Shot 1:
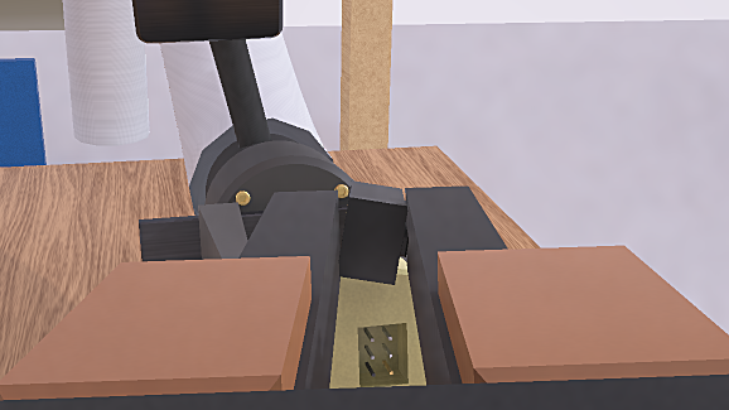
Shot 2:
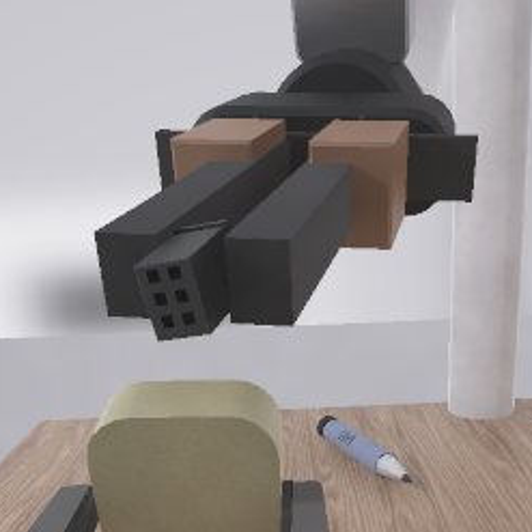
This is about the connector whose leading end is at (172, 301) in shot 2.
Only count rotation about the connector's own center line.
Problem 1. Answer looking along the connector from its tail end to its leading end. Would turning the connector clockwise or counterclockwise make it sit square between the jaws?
counterclockwise

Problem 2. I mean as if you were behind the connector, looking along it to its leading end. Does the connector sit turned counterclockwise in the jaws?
no
